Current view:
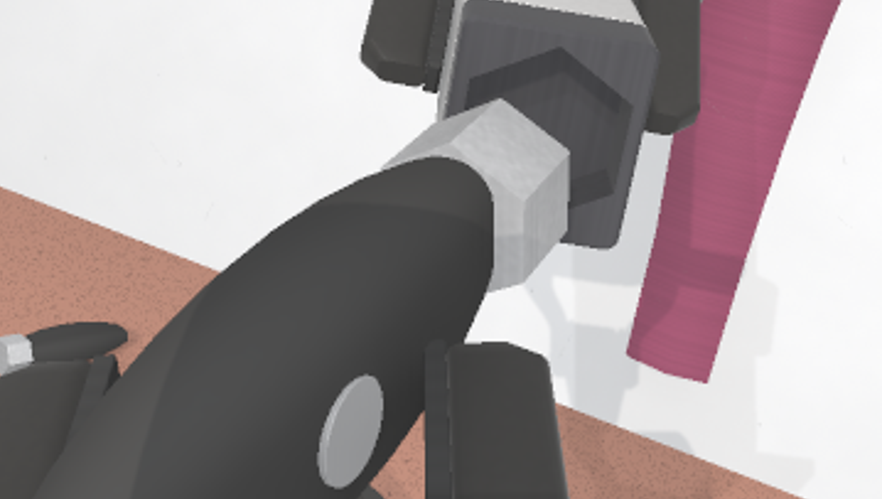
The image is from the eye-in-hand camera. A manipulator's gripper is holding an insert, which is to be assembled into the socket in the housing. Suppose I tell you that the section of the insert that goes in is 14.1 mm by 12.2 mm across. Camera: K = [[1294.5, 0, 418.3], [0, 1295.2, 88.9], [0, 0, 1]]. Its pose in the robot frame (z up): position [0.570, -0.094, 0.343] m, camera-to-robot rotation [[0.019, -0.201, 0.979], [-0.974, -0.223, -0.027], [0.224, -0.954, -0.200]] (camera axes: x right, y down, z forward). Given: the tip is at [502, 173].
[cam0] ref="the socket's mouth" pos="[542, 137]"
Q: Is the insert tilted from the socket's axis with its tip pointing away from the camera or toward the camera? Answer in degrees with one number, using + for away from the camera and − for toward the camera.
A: -4
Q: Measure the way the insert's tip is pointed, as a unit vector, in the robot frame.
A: [0.87, -0.40, 0.30]
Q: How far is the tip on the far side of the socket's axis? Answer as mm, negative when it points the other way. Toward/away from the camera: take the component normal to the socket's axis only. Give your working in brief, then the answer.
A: Tip at [502, 173], socket at [542, 137]
Gap along the axis ≈ 5.4 mm
Pushed straight in, it lands at [501, 150]
Its miss has a component of 8.8 px away from the camera
Scale that way ≈ 10.96 px/mm
Offset = 8.8 / 10.96 = 0.8 mm
Answer: 0.8
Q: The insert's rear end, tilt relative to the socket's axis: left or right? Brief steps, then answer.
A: Tip at [502, 173]
30 mm back along its center line: [303, 372]
If it were straight, that would be at [515, 350]
The difference has a component of 218.9 px left
At about 16.06 px/mm, that's 218.9 / 16.06 = 13.6 mm
Its rear end leans asin(13.6 / 30) = 27° that way, so its tip points right
Answer: Left
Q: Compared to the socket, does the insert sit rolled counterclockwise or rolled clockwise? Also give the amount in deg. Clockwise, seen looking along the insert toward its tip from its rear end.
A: Counterclockwise, 9°
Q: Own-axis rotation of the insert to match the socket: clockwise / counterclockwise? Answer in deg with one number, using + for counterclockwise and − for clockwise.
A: -9
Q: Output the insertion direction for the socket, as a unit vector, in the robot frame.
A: [1.00, 0.00, 0.10]
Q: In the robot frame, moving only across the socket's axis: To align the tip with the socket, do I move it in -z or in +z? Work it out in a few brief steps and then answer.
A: Move right ≈ 3.7 mm, along [-0.03, -0.94, 0.35]
Move away from the camera ≈ -0.8 mm, along [0.09, -0.35, -0.93]
z: 3.7 × 0.35 + -0.8 × -0.93 = 2.0 mm
Answer: +z
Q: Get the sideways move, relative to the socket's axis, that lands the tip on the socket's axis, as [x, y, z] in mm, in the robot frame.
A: [-0.2, -3.1, 2.0]
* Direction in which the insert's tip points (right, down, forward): [0.47, -0.37, 0.80]
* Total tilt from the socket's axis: 27°
